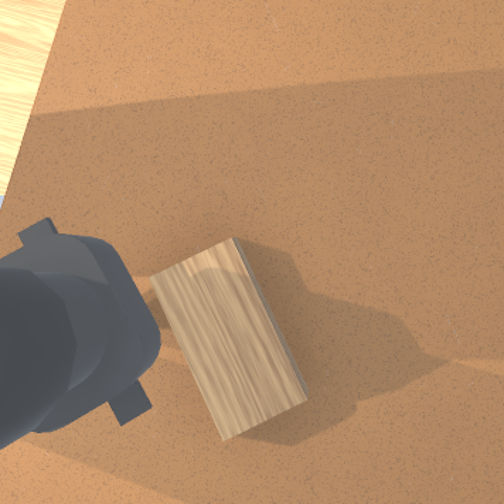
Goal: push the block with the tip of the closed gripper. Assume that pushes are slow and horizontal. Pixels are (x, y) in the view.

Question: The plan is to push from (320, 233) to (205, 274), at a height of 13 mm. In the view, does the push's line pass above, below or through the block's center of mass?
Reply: Above it

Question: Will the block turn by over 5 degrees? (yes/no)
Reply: yes
